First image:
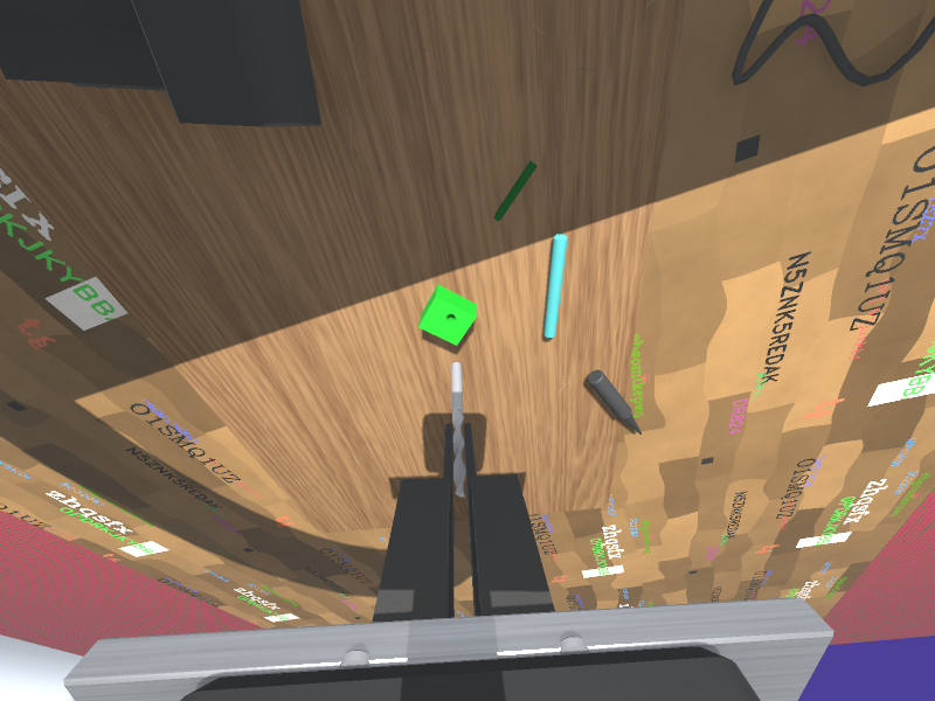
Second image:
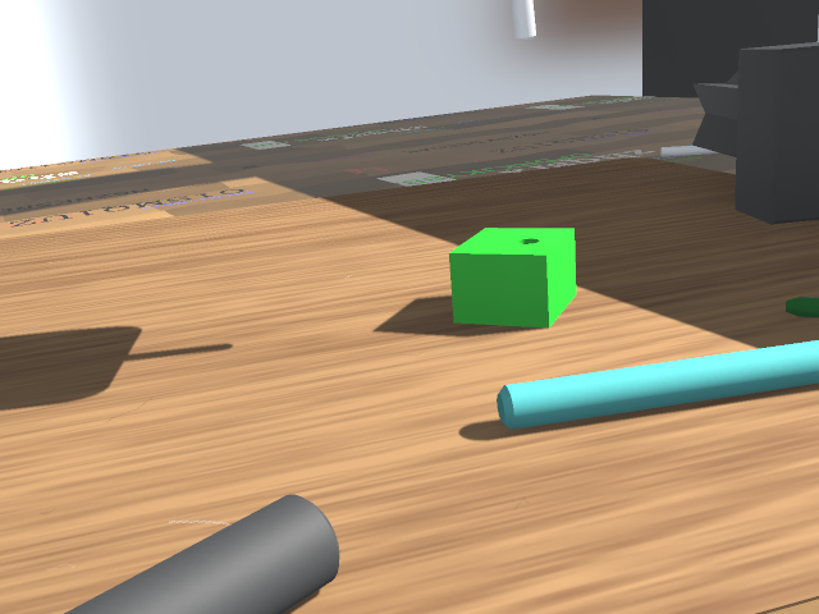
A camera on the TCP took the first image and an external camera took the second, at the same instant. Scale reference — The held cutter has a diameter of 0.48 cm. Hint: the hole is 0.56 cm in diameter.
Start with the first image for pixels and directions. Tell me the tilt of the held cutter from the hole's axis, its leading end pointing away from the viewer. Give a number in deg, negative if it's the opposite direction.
-4
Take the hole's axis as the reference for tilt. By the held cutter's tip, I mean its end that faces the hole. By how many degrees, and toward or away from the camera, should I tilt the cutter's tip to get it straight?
4 degrees, away from the camera.
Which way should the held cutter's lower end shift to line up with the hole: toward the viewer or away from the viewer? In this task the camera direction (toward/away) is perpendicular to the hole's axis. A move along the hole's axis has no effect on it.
away
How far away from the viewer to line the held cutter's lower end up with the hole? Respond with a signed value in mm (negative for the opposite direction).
+0.9
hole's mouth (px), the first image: (451, 318)
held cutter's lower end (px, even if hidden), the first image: (456, 365)
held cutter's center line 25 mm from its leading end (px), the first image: (457, 404)
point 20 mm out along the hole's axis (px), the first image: (449, 335)
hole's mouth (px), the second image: (528, 241)
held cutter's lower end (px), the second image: (526, 39)
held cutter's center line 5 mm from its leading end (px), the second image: (523, 15)
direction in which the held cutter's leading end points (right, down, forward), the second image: [0.15, 0.93, 0.34]
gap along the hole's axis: 47.7 mm
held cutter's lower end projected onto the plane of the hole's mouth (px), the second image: (534, 244)
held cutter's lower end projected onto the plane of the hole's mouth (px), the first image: (458, 317)
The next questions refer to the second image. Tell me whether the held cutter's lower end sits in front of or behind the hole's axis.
in front
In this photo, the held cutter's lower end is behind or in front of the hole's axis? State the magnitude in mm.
4.0 mm in front
